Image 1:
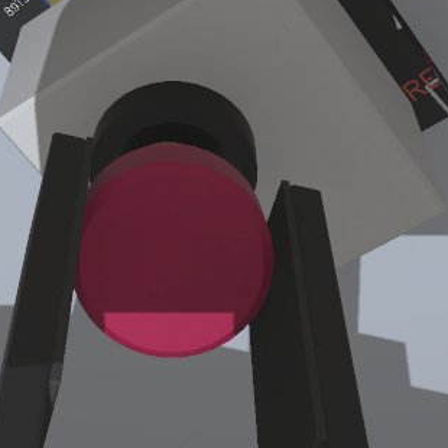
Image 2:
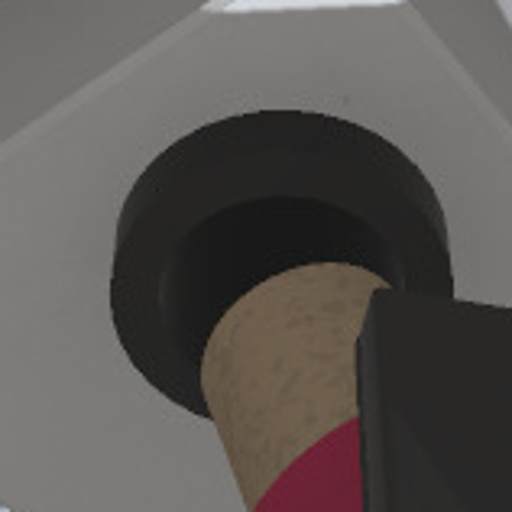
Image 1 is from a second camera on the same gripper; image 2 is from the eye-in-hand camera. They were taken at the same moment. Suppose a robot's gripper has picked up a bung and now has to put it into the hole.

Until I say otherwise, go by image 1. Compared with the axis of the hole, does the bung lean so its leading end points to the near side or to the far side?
Far side
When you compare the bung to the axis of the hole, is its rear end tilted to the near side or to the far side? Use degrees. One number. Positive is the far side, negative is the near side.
-19
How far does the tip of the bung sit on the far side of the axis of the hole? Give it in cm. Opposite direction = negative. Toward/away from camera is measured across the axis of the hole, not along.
-0.13
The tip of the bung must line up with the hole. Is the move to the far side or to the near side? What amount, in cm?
Far side, 0.13 cm
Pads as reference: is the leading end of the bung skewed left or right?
Right
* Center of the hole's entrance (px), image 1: [172, 174]
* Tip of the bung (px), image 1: [168, 194]
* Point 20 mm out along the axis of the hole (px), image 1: [170, 281]
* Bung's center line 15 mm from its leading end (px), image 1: [170, 233]
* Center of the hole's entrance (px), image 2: [283, 299]
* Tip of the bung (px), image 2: [305, 353]
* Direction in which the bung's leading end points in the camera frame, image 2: [-0.40, -0.50, 0.76]
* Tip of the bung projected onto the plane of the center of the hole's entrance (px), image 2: [304, 291]
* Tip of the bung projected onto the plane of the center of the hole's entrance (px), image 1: [168, 165]
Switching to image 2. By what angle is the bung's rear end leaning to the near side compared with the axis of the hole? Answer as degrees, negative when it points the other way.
-1
